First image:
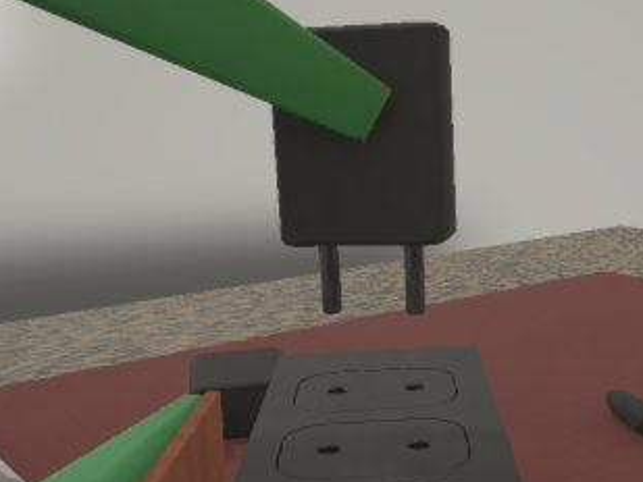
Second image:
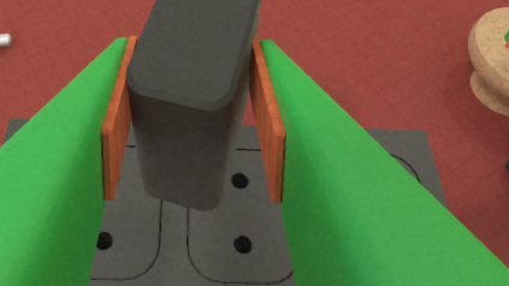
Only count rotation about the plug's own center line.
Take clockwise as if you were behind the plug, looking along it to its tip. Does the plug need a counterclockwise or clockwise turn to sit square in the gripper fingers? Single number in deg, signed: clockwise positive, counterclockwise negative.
-15
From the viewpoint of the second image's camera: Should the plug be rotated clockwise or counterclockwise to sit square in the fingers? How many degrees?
counterclockwise, 15°
